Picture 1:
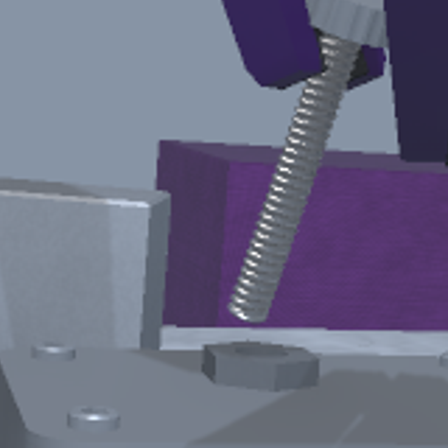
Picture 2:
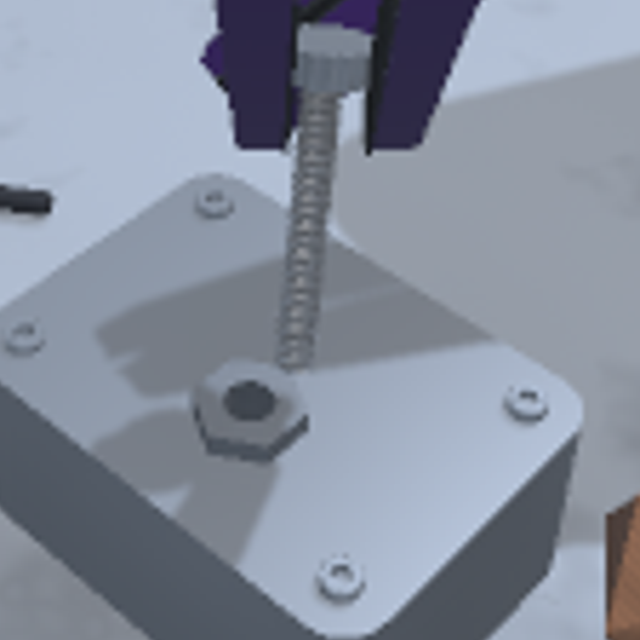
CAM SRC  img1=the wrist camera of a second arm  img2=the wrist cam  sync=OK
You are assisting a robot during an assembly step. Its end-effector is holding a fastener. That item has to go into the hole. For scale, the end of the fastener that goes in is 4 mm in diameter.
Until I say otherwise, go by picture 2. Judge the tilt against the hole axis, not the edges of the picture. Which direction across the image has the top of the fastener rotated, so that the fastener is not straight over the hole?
Right
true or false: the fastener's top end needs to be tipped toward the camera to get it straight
true
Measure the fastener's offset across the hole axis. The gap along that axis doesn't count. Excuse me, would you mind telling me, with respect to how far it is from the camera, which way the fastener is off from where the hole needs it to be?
Too far from the camera
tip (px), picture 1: x=246, y=314
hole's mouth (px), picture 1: x=261, y=352
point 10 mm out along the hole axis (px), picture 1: x=269, y=251
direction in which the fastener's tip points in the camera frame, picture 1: [-0.32, 0.90, 0.28]
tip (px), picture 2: x=293, y=366
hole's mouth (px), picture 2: x=249, y=401
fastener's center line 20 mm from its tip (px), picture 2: x=313, y=173
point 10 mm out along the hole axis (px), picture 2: x=250, y=329
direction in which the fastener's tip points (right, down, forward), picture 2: [-0.08, 0.93, 0.36]
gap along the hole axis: 4 mm
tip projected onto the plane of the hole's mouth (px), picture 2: x=292, y=396
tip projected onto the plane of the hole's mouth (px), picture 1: x=243, y=358
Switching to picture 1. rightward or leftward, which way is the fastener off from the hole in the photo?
leftward
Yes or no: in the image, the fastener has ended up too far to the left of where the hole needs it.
Yes
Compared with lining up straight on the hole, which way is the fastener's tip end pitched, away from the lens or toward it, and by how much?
Away from the lens, 14°
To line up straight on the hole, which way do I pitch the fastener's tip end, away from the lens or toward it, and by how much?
Toward the lens, 14°
